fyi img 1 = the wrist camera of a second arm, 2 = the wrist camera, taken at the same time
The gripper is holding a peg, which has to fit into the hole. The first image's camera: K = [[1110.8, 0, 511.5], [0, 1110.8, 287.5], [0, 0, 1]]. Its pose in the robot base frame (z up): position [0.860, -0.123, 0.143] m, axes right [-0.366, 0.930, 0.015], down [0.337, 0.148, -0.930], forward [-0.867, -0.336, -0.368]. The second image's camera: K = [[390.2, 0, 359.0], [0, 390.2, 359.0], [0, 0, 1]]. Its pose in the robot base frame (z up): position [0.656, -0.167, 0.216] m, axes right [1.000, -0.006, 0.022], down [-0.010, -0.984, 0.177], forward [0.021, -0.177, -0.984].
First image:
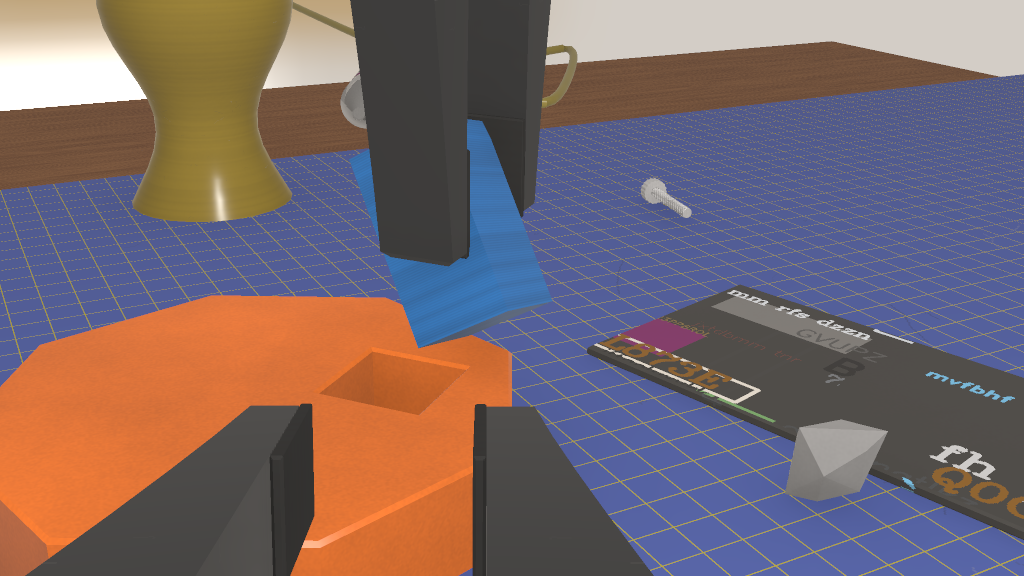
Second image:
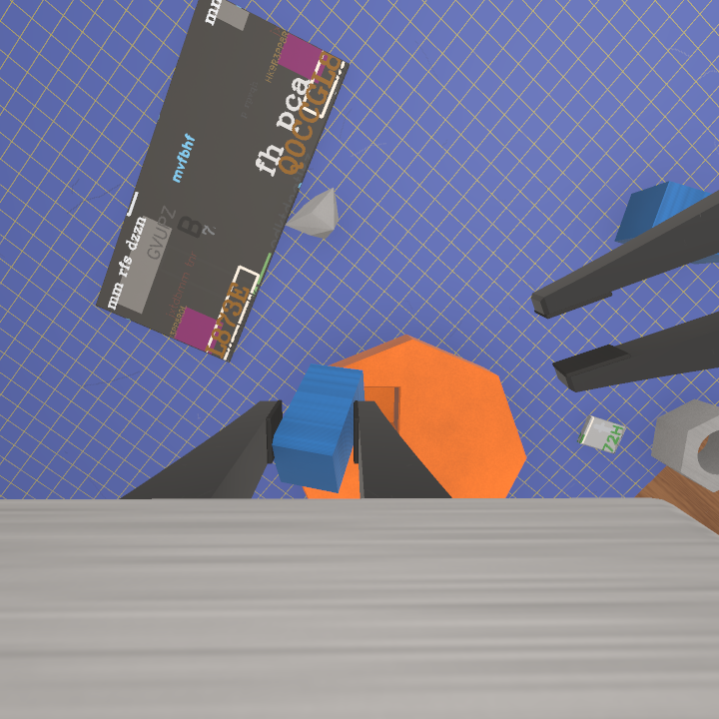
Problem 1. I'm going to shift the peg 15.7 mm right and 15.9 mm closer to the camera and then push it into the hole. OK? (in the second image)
No. That move goes the wrong way. Swing the peg's back end 17 degrees right and 30 degrees closer to the camera, pivoting on its tip. Shift the peg 15.7 mm right and 15.9 mm farther from the camera. Then guide it straight in.
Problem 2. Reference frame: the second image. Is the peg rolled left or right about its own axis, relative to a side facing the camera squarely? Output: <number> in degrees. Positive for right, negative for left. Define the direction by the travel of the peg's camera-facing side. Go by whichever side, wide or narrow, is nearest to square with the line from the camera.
-20
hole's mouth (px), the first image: [393, 378]
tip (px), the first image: [487, 324]
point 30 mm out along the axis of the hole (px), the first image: [390, 249]
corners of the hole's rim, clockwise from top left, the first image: [317, 391], [372, 348], [466, 366], [417, 412]
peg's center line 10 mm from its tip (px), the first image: [471, 282]
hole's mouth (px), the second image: [373, 411]
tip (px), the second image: [338, 386]
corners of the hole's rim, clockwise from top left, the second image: [349, 387], [399, 388], [397, 435], [349, 435]
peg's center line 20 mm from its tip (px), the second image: [325, 419]
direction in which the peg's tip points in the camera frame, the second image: [0.24, -0.64, 0.73]
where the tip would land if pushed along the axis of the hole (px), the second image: [339, 381]
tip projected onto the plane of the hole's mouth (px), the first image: [486, 360]
